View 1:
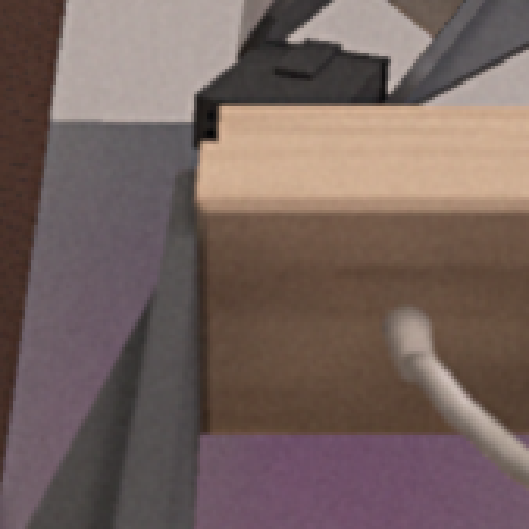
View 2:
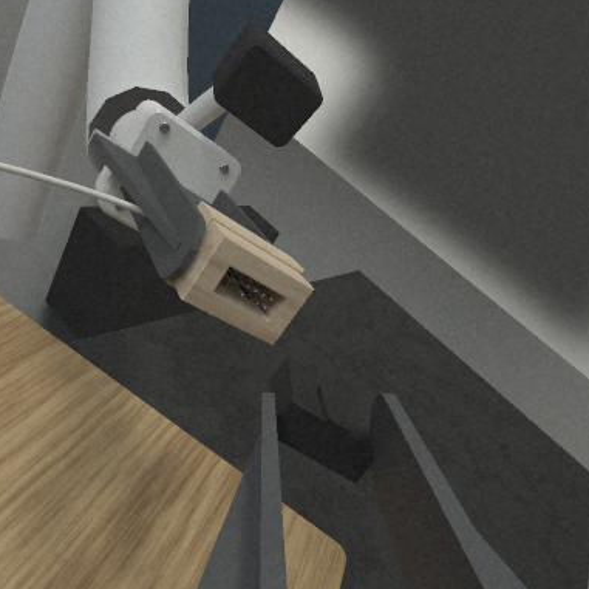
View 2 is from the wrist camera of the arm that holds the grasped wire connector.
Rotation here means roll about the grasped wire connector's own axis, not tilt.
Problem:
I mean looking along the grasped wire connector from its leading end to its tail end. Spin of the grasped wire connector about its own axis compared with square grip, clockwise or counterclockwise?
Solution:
Counterclockwise

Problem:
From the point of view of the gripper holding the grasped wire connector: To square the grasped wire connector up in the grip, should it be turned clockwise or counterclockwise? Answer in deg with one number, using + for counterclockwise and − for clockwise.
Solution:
32

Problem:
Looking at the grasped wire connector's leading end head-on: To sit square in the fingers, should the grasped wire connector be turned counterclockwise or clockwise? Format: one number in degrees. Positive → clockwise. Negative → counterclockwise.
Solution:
32

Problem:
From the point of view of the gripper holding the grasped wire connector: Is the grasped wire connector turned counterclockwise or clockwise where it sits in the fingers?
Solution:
Clockwise

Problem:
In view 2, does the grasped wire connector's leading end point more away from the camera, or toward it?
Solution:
Away
